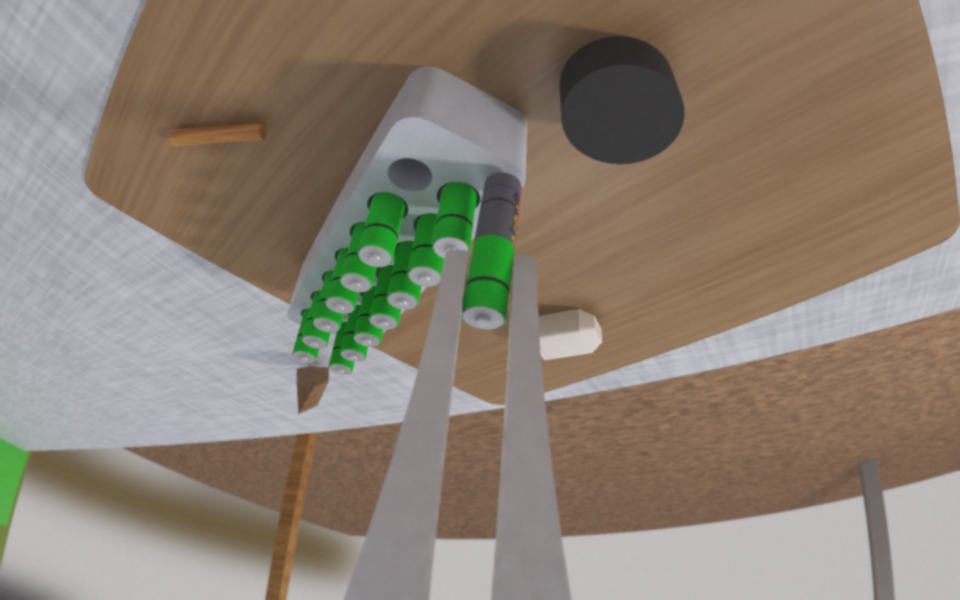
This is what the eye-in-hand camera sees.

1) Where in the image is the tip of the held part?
(503, 185)
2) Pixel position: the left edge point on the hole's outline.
(387, 172)
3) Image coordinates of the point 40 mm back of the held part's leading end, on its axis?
(485, 304)
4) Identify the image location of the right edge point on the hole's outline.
(432, 178)
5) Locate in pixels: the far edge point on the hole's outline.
(408, 191)
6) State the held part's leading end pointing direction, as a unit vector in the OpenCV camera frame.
[0.13, -0.82, 0.55]
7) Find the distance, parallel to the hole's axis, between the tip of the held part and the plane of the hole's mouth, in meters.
0.002 m
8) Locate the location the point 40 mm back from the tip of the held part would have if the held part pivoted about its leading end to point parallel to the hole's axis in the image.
(494, 304)
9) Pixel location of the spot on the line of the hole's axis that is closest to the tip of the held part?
(408, 180)
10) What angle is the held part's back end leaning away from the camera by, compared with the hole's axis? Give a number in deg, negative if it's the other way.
0
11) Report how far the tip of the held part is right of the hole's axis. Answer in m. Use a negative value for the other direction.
0.026
